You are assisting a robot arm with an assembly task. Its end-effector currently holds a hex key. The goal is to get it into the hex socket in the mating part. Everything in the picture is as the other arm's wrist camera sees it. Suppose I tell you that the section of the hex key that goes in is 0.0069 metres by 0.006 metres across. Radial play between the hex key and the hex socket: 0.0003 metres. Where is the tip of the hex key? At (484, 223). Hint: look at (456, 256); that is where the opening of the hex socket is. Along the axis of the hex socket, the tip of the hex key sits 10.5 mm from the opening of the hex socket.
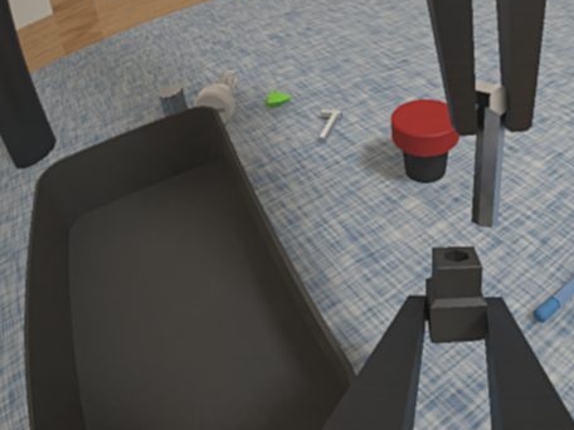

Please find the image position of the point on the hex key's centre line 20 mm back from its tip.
(489, 146)

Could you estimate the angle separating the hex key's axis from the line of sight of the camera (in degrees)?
68

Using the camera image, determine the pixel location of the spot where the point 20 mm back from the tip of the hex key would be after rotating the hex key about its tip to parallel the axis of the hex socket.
(488, 146)

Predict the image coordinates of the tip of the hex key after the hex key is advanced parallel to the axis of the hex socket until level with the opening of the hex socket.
(482, 260)

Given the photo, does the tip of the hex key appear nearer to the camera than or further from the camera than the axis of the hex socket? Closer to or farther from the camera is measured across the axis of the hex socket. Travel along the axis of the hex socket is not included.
Nearer

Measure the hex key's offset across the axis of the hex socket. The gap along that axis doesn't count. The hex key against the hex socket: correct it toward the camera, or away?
away

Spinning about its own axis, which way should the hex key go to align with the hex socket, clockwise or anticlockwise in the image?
It should go clockwise.

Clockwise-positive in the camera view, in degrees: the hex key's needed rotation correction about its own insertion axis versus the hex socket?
23°

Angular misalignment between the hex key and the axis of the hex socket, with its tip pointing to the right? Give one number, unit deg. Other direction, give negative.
0

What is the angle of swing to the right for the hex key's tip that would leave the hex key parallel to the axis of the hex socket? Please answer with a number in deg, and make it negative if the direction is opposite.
0

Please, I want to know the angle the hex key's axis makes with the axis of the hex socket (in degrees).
1
